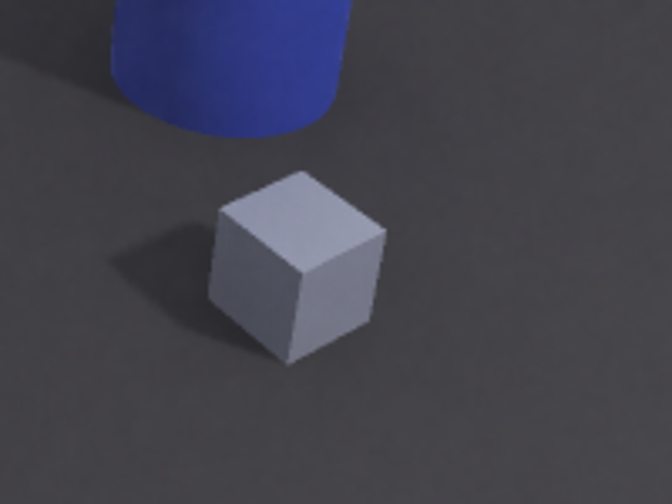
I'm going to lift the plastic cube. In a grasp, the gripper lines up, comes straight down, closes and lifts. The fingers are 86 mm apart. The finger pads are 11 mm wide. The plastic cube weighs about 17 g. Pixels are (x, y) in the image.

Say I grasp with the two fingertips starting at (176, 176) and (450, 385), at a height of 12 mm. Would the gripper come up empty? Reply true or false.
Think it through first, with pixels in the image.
Way in: clear.
The fingers overlap it by 14 mm from their tips.
Width at the pads: 26 mm
Once gripped, the pads press on it head-on.
Weight: about 17 g
Center of mass: (294, 265), 1 mm horizontally from the middle of where it's gripped
The pads can hold that.
Answer: false
